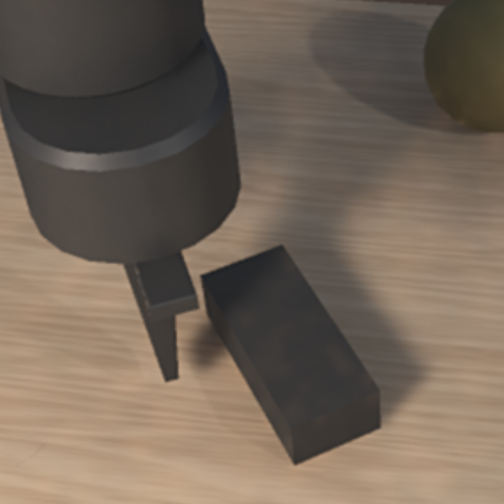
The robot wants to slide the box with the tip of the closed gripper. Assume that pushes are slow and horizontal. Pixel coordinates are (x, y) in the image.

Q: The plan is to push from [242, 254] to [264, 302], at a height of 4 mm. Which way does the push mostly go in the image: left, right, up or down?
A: down

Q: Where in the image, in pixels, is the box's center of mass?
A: [288, 350]

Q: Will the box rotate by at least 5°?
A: No.
